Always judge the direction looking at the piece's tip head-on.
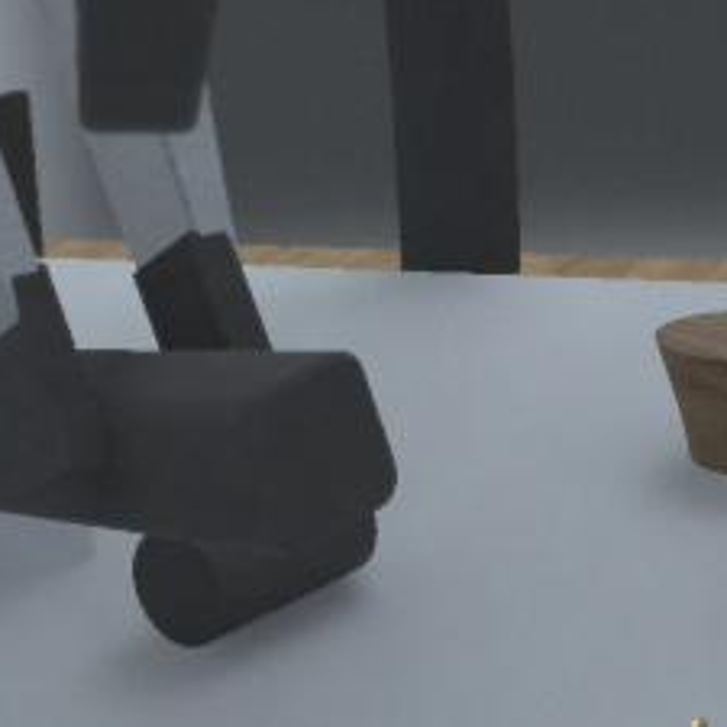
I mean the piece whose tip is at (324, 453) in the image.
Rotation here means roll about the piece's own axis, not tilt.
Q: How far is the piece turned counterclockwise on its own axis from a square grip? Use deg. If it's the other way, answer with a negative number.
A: +12
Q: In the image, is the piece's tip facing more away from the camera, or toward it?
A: toward
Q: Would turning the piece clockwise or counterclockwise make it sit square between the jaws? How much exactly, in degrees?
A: 12° clockwise
